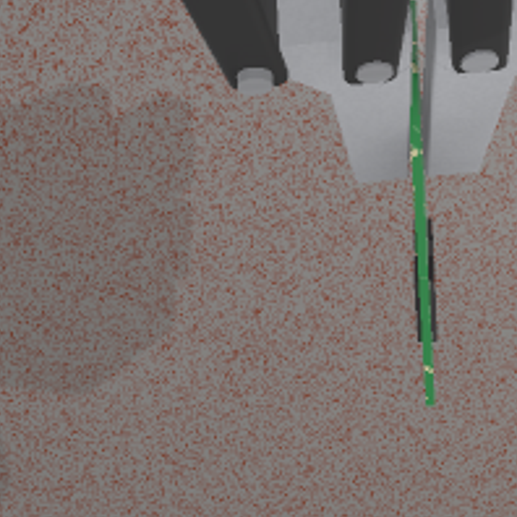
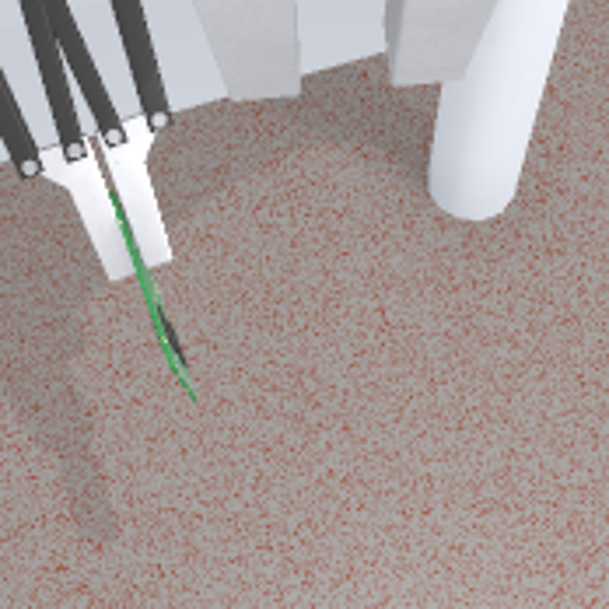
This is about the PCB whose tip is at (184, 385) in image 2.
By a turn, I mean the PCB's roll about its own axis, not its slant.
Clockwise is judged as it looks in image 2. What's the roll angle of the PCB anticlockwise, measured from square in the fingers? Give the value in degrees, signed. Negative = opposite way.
4.6
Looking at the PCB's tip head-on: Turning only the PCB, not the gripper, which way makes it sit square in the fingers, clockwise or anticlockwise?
Clockwise
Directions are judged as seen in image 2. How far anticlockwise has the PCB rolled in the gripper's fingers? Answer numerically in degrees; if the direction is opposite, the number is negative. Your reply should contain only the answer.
4.6
